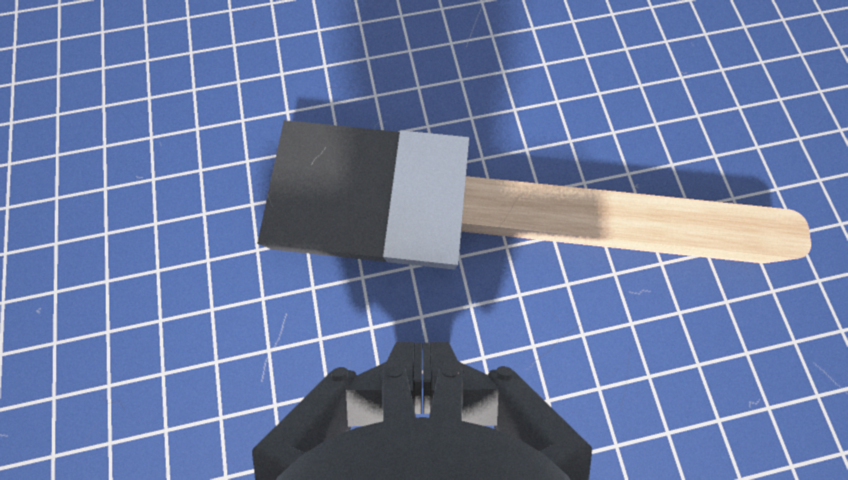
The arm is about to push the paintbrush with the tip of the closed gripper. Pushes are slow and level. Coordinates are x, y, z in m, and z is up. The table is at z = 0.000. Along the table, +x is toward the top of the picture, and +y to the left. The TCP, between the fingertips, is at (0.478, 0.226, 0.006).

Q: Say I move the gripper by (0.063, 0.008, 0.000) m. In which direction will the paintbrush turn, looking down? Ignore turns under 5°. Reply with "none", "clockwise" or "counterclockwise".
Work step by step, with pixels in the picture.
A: The push goes from (422, 356) to (402, 184).
In the picture, it goes mostly up.
The center of mass is at (473, 205).
The push's line passes left of the center of mass.
Pushing up, left of the center of mass, turns it clockwise.
Answer: clockwise
